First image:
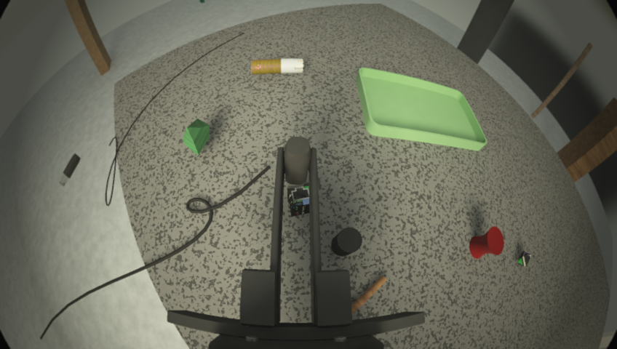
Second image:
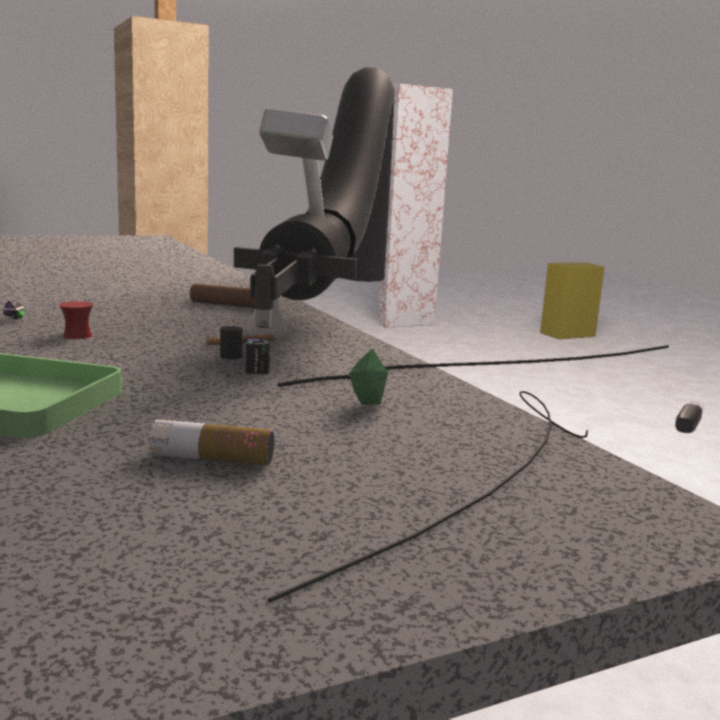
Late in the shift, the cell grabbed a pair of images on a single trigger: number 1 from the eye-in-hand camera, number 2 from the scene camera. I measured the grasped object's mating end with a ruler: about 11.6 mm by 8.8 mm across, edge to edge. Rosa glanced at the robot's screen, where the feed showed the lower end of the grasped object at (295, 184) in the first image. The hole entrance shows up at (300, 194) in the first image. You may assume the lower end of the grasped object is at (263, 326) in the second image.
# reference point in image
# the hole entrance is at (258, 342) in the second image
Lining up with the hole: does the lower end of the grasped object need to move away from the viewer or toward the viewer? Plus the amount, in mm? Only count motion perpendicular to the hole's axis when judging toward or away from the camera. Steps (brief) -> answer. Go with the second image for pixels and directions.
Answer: The second image: tip at (263, 326), hole at (258, 342)
The first image: tip at (295, 184), hole at (300, 194)
Let g be the gap along the axis, d the offset away from the second image's camera, and s the offset to the right in the second image
s ≈ 3.8 mm
In the second image it looks 12.6 mm out along the axis: 0.97 g + 0.24 d = 12.6
In the first image it looks 6.7 mm out along the axis: 0.39 g - 0.85 d - 0.37 s = 6.7
Solving: g = 13.8 mm, d = -3.2 mm
Answer: 3.2 mm away

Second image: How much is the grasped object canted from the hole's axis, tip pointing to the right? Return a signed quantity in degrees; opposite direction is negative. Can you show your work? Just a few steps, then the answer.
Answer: Tip at (263, 326)
50 mm back along its center line: (264, 265)
If it were straight, that would be at (264, 265)
The difference has a component of 0.2 px to the right
At about 1.26 px/mm, that's 0.2 / 1.26 = 0.2 mm
Its tail end leans asin(0.2 / 50) = 0° that way
Answer: 0
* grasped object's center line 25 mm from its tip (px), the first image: (296, 168)
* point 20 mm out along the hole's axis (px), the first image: (302, 183)
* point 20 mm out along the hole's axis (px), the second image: (258, 318)
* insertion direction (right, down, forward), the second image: [-0.05, 0.97, 0.25]
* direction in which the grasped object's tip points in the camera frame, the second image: [-0.05, 0.97, 0.22]
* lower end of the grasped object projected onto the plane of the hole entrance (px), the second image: (263, 343)
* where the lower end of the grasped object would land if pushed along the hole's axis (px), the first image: (294, 191)
